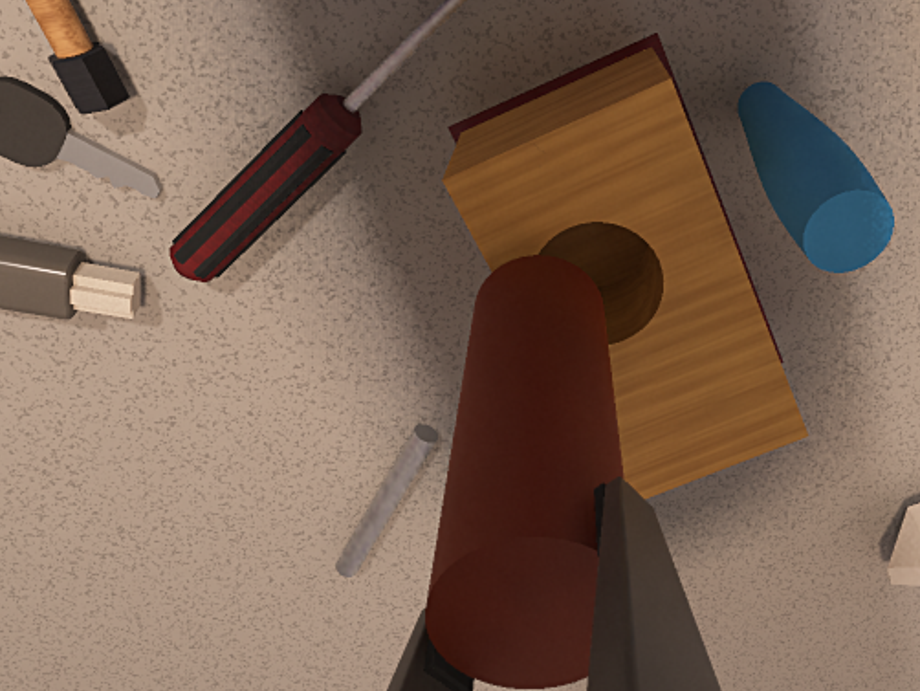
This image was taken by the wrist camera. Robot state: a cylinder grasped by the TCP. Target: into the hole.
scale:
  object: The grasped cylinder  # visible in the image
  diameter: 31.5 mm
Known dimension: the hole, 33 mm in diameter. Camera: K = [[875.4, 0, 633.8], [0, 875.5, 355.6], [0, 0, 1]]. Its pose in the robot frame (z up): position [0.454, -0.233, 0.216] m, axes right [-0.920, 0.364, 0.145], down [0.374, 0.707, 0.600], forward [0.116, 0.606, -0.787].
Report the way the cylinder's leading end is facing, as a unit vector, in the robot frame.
[-0.01, 0.13, -0.99]
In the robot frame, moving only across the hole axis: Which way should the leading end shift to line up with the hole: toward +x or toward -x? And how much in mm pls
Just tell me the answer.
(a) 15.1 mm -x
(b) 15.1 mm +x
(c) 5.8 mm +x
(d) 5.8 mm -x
a
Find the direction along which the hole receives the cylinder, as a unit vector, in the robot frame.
[0.00, 0.18, -0.98]
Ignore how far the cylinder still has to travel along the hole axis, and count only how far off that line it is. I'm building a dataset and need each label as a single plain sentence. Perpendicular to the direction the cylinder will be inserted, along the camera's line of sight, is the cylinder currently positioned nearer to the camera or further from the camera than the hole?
It is positioned further from the camera.
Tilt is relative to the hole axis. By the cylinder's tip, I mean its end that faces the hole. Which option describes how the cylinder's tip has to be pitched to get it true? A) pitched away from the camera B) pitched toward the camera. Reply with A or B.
A
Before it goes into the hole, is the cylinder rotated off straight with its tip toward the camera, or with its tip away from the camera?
It's rotated with its tip toward the camera.
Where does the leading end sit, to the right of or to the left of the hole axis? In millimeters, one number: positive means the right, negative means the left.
-14.1
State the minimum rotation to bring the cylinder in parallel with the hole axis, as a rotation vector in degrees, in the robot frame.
[3, -1, 0]
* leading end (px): (539, 314)
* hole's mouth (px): (596, 286)
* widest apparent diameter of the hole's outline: 134 px
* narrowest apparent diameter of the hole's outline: 123 px
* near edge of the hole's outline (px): (596, 222)
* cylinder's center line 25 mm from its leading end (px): (538, 367)
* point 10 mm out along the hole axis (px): (598, 303)
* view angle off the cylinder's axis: 27.6°
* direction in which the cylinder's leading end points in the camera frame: [-0.08, -0.50, 0.86]
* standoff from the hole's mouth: 4.4 mm
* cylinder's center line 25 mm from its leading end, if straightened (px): (537, 363)
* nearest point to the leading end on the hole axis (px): (597, 293)
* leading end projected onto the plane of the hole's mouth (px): (539, 307)
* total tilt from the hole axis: 2.6°
